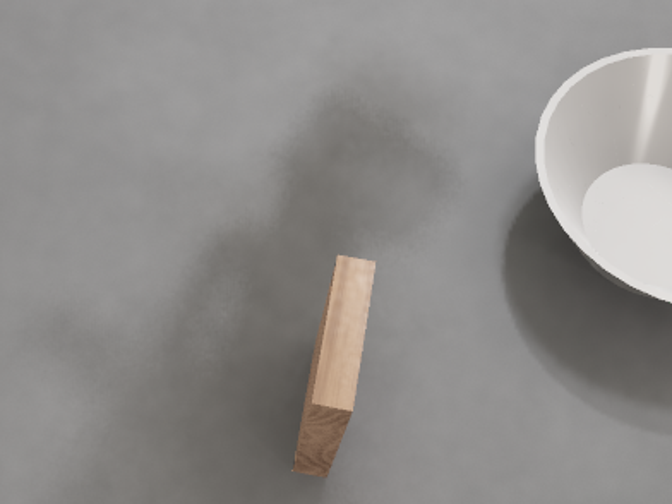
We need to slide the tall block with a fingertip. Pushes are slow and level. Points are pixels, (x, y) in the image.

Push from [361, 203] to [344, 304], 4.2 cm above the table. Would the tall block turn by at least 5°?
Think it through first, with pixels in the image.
In the image, it goes mostly down.
The center of mass is at [331, 372]. Projected to the push's height, it's at [334, 363].
The push's line passes through the center of mass.
Pushing down, through the center of mass, slides it with almost no turn.
Answer: No.
